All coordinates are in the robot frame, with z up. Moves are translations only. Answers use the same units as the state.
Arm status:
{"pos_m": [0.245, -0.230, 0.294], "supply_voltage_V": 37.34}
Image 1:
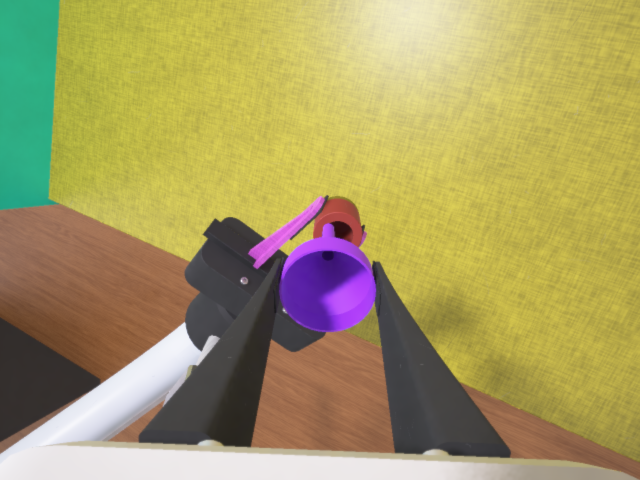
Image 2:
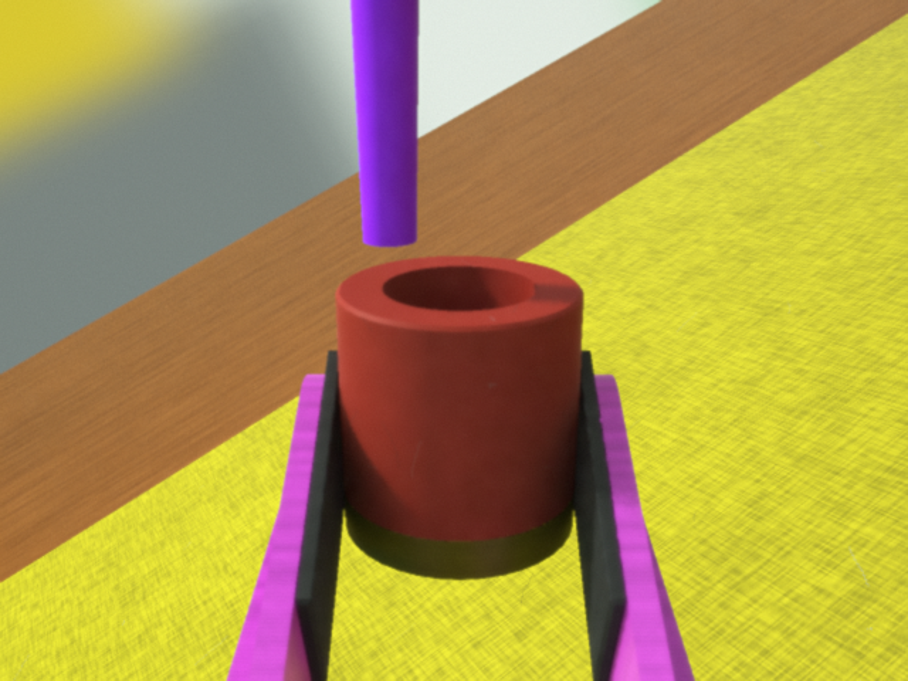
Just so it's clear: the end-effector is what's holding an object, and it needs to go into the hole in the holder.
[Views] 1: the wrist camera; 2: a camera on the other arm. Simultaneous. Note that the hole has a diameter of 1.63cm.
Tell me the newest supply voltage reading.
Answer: 37.34 V
